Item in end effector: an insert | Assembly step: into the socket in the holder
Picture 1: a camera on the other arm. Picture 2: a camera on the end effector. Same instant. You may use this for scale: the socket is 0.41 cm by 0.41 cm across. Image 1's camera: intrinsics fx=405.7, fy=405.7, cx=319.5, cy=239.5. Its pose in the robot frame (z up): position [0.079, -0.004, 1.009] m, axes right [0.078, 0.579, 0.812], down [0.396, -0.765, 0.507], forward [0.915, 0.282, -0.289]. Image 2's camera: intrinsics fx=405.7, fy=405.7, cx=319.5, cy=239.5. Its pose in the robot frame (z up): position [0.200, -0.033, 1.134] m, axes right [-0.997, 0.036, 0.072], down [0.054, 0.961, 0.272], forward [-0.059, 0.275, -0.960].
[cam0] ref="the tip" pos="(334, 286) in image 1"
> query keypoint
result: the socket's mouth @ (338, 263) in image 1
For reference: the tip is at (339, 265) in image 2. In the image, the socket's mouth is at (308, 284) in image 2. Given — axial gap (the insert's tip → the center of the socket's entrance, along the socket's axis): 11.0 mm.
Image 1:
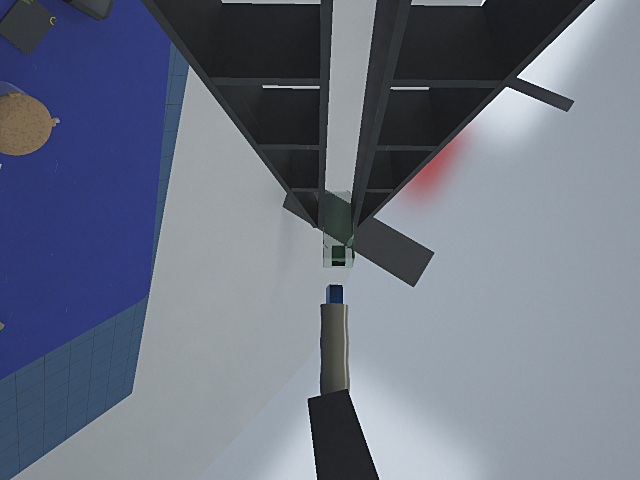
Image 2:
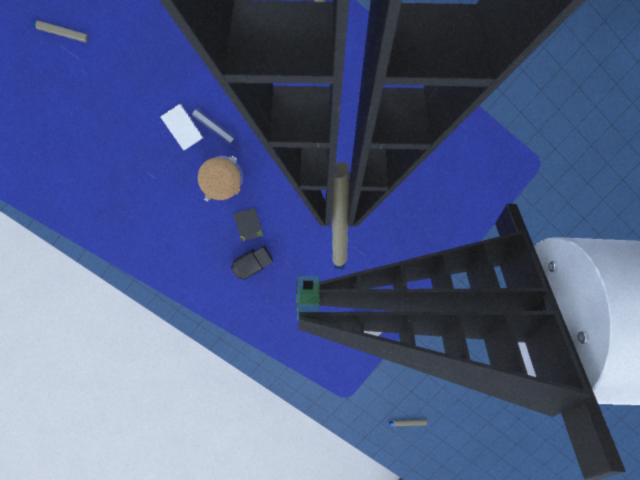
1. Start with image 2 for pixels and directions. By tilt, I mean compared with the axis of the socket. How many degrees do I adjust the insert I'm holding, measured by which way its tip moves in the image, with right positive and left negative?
-3°
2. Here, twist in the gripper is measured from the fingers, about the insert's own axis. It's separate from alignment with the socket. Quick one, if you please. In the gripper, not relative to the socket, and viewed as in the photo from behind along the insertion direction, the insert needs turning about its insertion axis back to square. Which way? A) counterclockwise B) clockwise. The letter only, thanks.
A
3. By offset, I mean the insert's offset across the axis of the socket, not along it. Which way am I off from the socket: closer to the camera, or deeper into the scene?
Deeper into the scene.
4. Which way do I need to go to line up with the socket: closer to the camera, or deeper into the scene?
Closer to the camera.
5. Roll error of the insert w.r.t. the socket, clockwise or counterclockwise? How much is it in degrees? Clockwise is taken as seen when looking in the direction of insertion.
Clockwise, 13°
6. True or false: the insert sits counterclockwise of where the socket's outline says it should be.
False.
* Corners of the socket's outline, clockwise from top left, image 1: (332, 261), (345, 261), (344, 265), (331, 265)
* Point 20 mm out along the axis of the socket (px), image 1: (339, 328)
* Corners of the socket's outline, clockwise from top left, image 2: (303, 280), (313, 280), (313, 289), (302, 289)
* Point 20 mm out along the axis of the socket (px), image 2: (307, 255)
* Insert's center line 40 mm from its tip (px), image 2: (340, 190)
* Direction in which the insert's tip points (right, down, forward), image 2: [0.04, 0.63, 0.78]
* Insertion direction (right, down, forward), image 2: [-0.01, 0.63, 0.78]
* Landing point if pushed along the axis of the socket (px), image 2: (338, 281)
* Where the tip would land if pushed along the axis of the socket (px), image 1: (333, 248)
